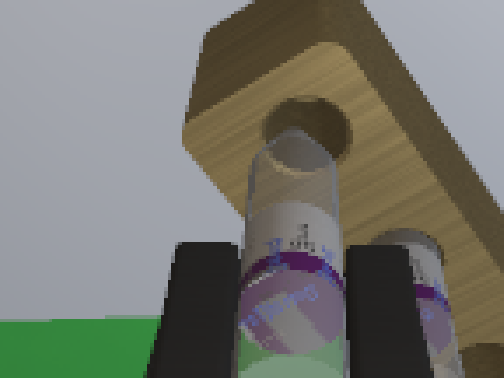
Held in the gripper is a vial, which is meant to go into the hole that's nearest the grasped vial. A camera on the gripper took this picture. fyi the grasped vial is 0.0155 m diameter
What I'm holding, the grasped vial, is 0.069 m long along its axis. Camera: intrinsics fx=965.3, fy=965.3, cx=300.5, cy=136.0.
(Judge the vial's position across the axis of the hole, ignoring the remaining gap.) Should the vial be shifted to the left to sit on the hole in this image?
No
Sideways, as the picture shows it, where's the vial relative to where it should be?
Too far left
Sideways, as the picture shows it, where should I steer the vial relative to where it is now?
Further right
